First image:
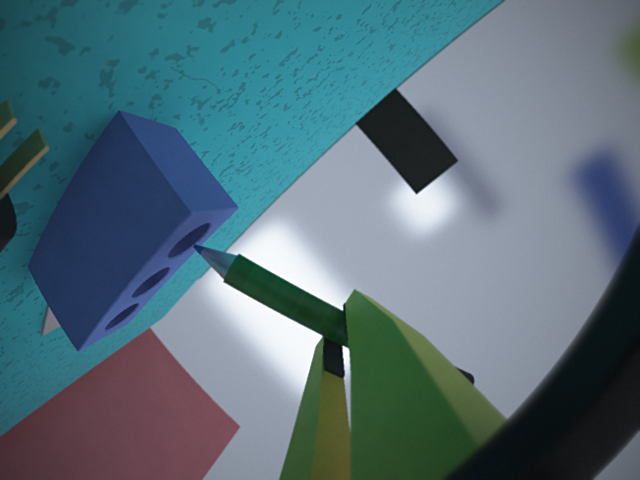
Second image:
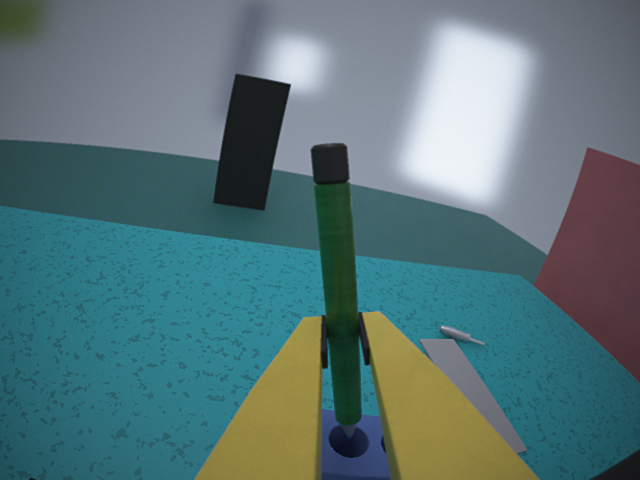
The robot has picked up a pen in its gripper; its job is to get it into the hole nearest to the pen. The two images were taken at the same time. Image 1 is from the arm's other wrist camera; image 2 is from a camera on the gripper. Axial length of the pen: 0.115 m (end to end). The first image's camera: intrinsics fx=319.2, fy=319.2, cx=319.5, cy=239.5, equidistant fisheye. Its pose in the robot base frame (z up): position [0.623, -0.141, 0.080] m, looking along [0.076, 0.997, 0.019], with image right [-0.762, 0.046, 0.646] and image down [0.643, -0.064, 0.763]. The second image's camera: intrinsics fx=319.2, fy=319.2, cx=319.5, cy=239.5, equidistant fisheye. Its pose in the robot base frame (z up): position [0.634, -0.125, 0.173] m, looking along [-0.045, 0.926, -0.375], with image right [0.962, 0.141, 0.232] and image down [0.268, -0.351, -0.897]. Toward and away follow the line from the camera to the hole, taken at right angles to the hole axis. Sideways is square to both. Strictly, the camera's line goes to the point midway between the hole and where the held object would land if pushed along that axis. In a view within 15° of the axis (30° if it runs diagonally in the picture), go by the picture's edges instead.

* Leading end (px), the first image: [193, 245]
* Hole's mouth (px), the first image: [189, 241]
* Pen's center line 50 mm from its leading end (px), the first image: [327, 320]
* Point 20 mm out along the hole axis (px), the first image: [228, 289]
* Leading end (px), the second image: [349, 438]
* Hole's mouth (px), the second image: [349, 440]
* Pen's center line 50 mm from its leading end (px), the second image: [343, 343]
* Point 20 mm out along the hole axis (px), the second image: [364, 414]
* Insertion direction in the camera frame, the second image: [-0.23, 0.90, 0.38]
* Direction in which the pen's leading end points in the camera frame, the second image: [0.09, 0.97, 0.23]
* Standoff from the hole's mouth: 2.1 mm
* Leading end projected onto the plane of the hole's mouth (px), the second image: [348, 440]
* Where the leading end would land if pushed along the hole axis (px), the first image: [190, 240]
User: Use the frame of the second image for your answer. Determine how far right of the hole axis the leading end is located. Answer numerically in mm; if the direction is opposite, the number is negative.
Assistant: -0.3
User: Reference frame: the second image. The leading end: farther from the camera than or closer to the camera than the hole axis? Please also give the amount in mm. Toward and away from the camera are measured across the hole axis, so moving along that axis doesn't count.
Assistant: Closer, 0.6 mm
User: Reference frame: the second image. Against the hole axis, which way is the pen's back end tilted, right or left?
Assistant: Left
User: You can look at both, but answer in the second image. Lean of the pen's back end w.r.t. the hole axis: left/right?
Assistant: Left
